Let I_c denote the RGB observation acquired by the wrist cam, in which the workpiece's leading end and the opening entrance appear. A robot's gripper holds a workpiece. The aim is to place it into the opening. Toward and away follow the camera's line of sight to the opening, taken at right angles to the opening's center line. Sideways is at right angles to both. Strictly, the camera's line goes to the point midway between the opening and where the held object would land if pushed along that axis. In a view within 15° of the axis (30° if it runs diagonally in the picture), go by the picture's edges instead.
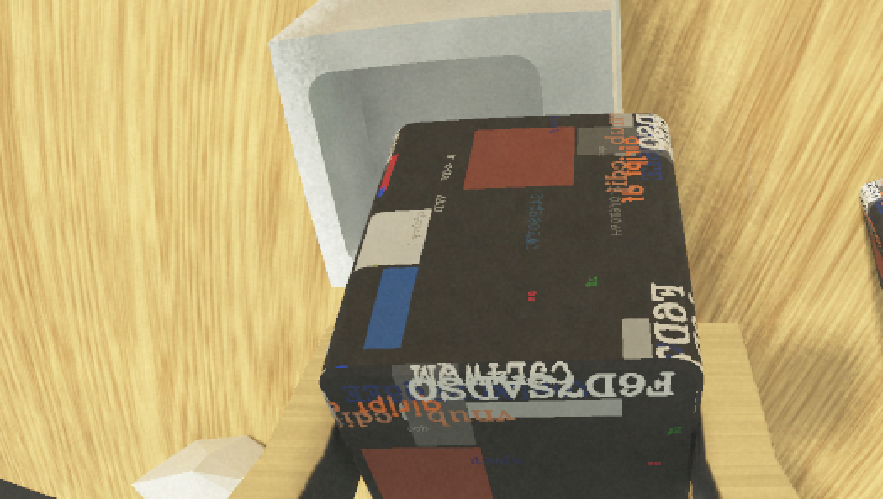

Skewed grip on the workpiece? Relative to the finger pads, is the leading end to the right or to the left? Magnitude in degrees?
left, 2°

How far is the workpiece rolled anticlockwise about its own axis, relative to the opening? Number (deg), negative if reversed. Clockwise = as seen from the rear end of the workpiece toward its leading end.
-1

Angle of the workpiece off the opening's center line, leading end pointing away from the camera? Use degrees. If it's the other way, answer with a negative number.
-6

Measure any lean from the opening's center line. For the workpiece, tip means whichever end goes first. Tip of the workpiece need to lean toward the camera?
No

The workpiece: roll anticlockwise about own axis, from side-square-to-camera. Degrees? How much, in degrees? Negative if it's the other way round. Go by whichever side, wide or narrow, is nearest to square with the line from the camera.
7

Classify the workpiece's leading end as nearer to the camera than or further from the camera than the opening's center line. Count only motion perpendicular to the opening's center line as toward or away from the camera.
nearer

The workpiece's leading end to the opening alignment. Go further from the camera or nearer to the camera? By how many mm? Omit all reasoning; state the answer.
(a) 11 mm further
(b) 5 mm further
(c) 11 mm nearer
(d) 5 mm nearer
a

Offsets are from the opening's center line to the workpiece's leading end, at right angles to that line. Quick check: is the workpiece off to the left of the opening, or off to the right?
It's off to the right.

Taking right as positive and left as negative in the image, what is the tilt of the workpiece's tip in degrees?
-4°

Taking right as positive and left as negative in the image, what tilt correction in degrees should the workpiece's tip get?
4°
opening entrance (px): (433, 169)
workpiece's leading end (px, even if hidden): (538, 222)
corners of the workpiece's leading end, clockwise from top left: (398, 125), (664, 114), (656, 305), (438, 311)
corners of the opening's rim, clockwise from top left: (303, 75), (538, 53), (556, 260), (351, 268)
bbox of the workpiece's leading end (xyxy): [398, 114, 664, 311]
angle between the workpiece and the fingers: 8°
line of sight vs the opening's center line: 30°
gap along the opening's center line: 27 mm
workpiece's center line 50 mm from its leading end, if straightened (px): (509, 395)
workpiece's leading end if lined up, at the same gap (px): (407, 230)
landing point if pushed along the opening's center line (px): (549, 161)
